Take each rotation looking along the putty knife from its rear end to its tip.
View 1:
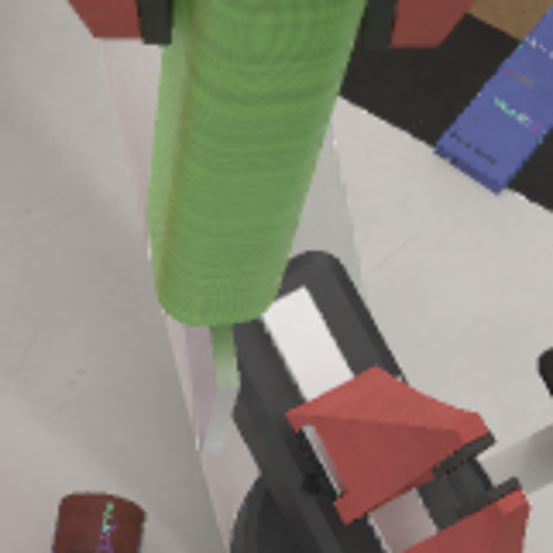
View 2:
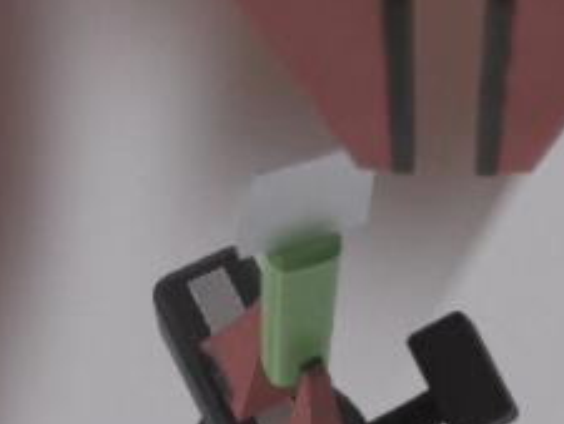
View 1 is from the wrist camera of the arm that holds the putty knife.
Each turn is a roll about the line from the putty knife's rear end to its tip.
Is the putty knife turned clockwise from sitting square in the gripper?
No

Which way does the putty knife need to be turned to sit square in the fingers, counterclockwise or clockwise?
Clockwise
